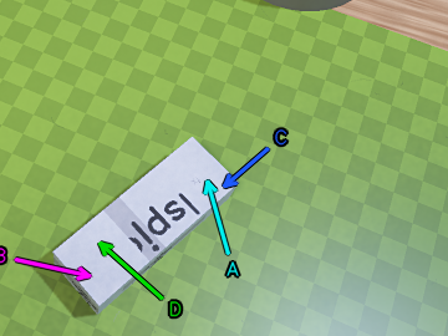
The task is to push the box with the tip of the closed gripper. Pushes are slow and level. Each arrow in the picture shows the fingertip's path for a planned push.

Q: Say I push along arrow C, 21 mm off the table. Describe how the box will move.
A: It slides along with almost no turn.
